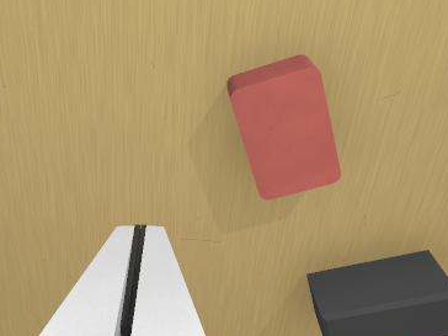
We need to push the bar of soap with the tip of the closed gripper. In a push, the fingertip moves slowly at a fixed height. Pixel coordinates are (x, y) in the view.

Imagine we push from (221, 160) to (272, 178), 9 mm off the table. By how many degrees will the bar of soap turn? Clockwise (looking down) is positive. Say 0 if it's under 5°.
-24

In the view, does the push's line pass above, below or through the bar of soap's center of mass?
Below it

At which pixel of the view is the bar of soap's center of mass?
(283, 130)

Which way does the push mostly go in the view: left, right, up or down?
right
